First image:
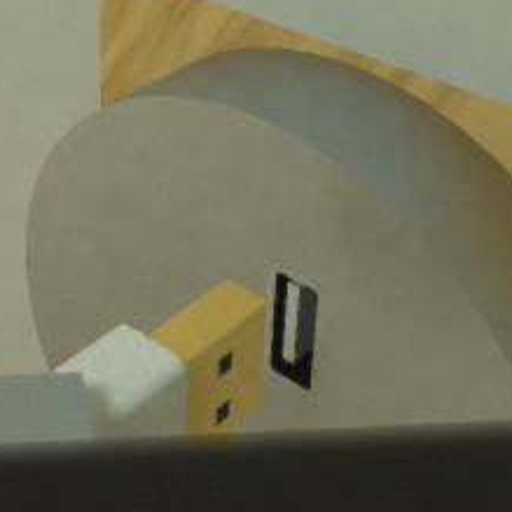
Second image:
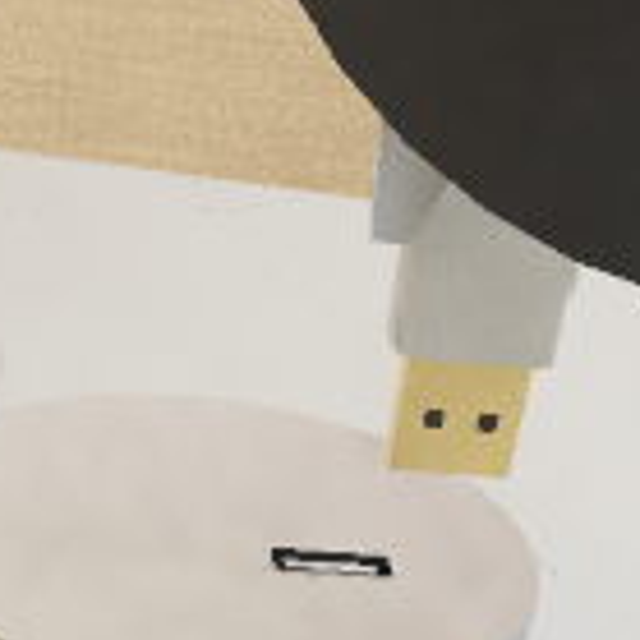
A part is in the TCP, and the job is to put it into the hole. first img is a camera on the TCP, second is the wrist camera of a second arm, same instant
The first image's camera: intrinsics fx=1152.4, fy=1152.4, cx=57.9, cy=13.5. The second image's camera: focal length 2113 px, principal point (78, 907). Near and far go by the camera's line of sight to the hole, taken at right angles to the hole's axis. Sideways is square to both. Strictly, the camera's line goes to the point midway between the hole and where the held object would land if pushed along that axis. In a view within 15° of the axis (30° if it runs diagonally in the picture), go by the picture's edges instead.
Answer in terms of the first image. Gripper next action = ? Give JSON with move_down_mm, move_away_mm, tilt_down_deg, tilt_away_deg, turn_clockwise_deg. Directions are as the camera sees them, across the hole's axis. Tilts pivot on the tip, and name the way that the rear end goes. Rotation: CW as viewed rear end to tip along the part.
{"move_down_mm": 1.9, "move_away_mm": 9.4, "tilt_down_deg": 0, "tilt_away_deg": 0, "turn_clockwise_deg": 0}
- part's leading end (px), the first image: (244, 343)
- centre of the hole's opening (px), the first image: (293, 331)
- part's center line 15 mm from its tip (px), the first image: (129, 433)
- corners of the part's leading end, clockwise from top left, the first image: (226, 277), (268, 300), (261, 408), (221, 383)
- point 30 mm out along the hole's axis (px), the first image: (84, 498)
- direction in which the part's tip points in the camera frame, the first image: [0.72, -0.30, 0.63]
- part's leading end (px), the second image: (445, 465)
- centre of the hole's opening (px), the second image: (331, 563)
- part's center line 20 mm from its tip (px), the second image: (487, 268)
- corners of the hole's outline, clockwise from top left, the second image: (270, 547), (388, 556), (394, 579), (274, 569)
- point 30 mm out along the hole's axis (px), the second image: (382, 282)
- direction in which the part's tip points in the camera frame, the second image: [-0.09, 0.80, 0.59]
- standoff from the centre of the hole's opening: 13 mm
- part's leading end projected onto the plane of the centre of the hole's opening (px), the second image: (420, 586)
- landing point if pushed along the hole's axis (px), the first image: (331, 275)
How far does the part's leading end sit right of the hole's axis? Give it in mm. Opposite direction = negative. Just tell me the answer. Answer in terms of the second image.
9
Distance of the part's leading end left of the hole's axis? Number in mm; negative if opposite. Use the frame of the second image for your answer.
-9
